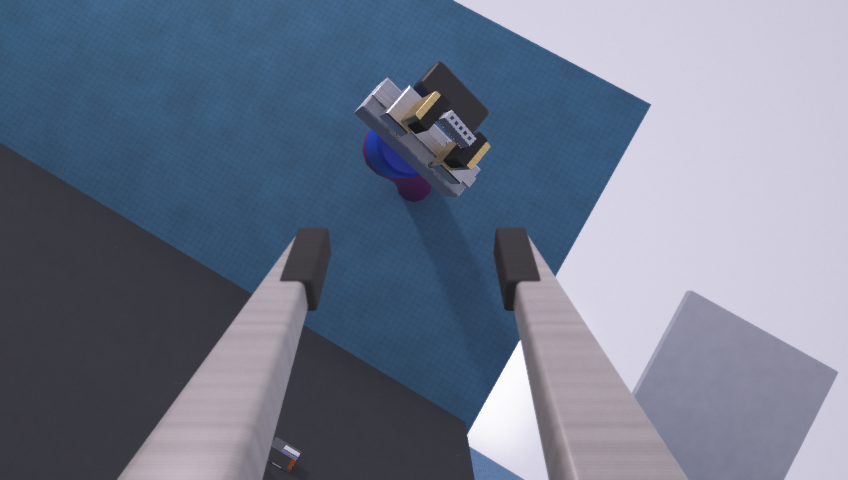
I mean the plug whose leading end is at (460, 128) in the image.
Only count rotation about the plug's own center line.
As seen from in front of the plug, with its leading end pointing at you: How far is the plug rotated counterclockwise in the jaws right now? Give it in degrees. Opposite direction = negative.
-4
